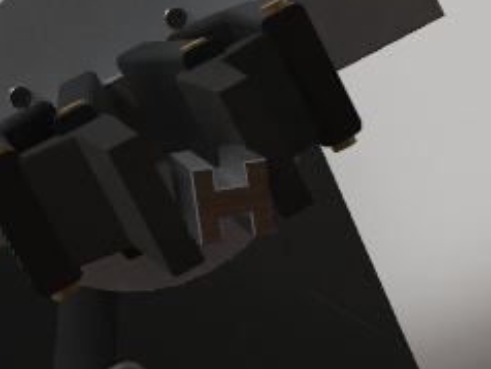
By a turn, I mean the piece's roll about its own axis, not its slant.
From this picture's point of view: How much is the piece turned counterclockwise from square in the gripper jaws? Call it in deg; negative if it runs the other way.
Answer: -19
